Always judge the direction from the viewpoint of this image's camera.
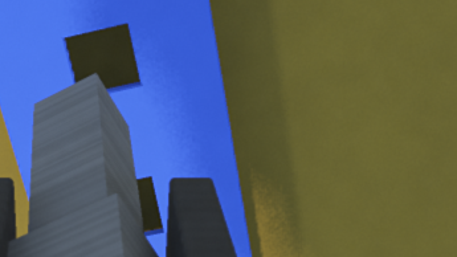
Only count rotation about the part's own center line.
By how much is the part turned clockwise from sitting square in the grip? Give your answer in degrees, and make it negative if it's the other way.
-29
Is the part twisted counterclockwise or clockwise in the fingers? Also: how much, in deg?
29° counterclockwise
